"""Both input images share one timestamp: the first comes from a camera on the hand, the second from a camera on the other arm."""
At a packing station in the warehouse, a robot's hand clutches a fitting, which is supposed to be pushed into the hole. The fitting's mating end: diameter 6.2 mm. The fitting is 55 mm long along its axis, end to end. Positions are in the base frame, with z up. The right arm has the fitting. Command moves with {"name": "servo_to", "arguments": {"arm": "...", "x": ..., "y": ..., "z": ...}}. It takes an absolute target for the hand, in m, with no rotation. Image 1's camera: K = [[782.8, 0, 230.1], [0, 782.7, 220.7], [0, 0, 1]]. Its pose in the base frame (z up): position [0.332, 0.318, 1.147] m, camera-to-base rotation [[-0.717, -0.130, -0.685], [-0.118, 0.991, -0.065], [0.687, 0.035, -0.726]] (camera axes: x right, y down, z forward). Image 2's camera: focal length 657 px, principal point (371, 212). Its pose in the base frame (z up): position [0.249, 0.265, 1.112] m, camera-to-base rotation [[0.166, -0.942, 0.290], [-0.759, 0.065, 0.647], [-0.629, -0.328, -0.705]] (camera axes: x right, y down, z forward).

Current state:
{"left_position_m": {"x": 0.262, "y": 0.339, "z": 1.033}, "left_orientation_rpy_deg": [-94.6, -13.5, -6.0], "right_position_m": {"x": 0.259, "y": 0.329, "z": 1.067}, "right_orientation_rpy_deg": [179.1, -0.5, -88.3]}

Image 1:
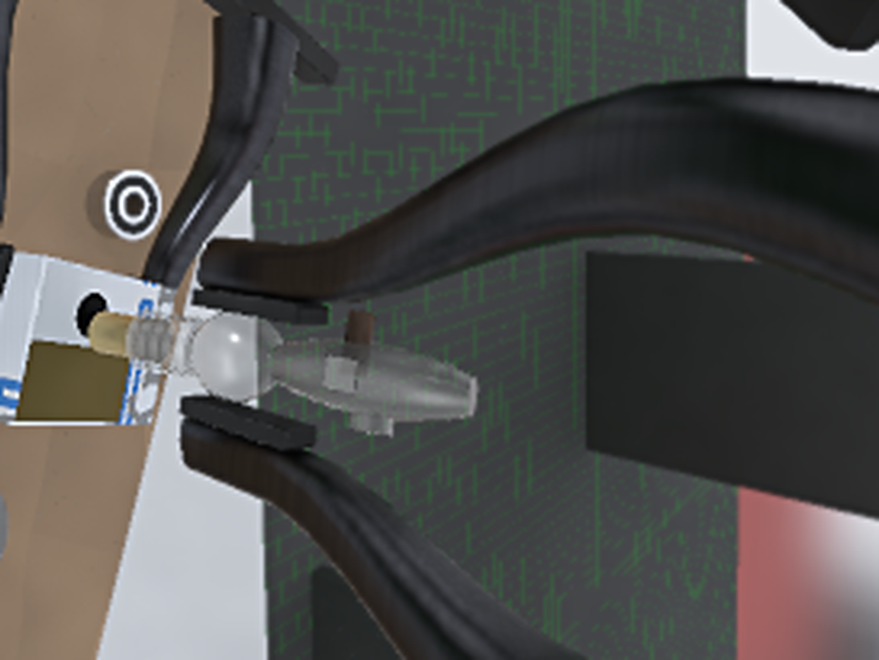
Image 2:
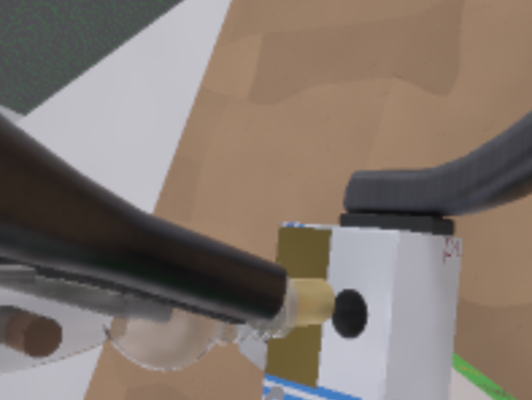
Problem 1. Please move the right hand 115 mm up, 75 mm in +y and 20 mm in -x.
{"name": "servo_to", "arguments": {"arm": "right", "x": 0.239, "y": 0.404, "z": 1.182}}
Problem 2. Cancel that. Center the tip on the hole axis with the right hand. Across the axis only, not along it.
{"name": "servo_to", "arguments": {"arm": "right", "x": 0.257, "y": 0.327, "z": 1.067}}
